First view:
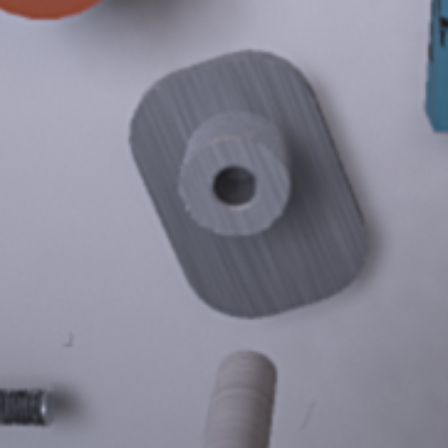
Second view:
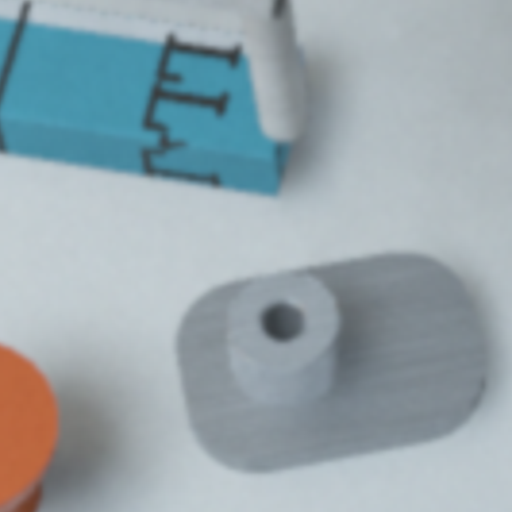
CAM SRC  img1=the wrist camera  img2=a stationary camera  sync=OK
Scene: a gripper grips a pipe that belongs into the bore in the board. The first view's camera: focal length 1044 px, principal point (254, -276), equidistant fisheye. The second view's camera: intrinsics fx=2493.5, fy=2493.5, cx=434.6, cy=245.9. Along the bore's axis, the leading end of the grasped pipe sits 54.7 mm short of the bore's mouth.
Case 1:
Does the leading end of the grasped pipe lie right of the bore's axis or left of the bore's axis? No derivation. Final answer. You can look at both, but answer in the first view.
right
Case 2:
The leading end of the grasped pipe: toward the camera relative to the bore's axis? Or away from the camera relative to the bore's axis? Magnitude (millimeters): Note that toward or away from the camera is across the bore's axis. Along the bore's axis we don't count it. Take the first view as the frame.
2 mm away
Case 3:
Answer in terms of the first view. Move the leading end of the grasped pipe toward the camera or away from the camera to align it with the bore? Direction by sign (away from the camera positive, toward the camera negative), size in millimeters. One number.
-2
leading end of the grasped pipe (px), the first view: (247, 374)
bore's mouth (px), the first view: (234, 187)
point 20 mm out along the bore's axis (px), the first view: (228, 238)
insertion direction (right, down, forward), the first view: [0.03, 0.04, 1.00]
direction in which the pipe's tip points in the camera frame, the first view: [0.08, 0.08, 0.99]
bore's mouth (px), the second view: (283, 320)
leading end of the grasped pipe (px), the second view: (284, 119)
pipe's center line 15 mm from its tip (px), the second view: (275, 65)
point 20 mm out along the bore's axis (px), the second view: (277, 259)
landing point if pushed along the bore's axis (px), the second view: (298, 301)
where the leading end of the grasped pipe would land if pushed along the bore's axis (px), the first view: (258, 198)
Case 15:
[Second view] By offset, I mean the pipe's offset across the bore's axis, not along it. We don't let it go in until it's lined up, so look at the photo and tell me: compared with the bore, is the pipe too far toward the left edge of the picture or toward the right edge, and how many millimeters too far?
Toward the right edge, 3 mm
